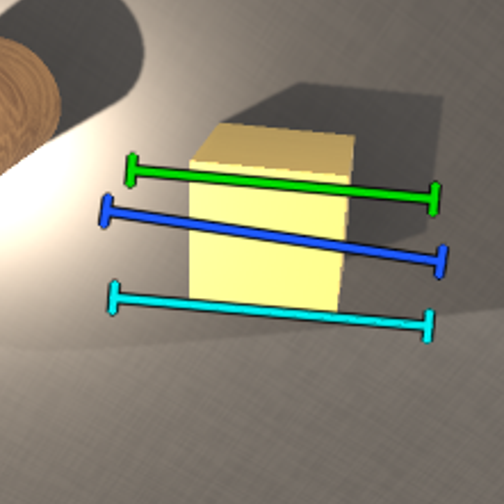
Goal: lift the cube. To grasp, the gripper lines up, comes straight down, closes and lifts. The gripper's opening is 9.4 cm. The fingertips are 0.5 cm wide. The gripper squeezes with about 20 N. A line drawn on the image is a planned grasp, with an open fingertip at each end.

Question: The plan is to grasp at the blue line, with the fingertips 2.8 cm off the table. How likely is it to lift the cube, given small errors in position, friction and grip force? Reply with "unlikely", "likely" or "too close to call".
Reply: likely
